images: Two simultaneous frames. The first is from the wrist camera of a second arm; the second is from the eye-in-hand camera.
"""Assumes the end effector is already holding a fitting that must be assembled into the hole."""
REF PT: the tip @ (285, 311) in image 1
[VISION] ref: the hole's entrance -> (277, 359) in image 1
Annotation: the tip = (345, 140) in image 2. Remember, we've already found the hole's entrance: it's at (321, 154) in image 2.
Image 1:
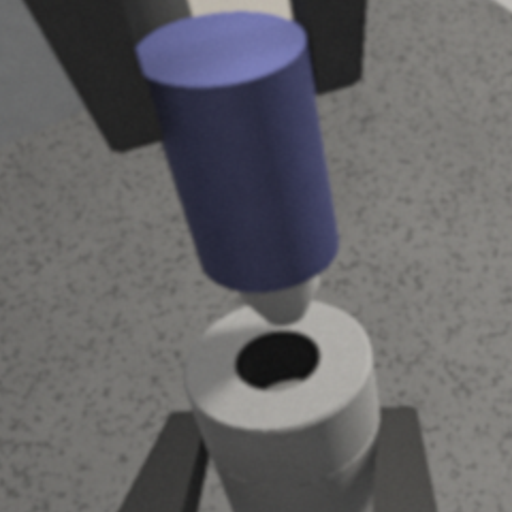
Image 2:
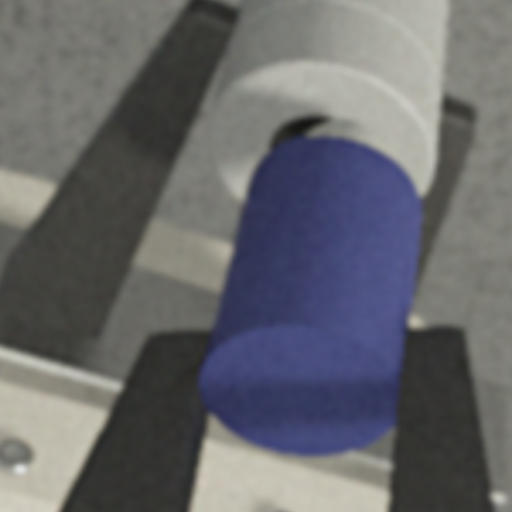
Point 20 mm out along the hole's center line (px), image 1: (245, 232)
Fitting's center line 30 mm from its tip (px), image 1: (231, 89)
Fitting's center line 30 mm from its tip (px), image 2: (308, 355)
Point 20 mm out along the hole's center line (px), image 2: (297, 292)
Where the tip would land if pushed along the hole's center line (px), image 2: (348, 121)
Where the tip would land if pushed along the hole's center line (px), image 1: (289, 328)

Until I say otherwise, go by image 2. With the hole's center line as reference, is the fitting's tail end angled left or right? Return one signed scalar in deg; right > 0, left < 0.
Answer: -1

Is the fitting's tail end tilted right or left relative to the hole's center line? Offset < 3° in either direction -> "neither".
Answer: neither

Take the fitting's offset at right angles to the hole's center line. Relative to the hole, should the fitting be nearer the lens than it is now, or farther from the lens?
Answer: Farther

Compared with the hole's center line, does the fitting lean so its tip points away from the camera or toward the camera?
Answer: Away

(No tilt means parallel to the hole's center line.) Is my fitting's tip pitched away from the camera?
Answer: Yes.

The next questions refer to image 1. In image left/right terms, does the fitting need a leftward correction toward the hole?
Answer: Yes

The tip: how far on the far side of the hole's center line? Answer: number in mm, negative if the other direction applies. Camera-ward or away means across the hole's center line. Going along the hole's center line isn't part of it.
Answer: 5.2

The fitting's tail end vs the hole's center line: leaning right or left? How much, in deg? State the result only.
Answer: Left, 1°
